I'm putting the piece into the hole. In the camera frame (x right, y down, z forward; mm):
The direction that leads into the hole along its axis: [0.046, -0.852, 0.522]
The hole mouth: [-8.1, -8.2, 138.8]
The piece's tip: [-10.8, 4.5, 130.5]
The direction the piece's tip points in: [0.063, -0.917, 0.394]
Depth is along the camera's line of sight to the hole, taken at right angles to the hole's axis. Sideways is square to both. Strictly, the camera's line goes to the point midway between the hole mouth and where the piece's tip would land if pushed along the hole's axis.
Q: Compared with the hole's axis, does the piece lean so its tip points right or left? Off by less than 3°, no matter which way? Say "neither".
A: neither
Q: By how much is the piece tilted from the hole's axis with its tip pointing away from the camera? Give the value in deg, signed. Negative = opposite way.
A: -8.3
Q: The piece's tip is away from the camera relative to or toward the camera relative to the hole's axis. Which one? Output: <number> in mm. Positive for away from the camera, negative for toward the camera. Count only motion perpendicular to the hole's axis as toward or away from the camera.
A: -0.2
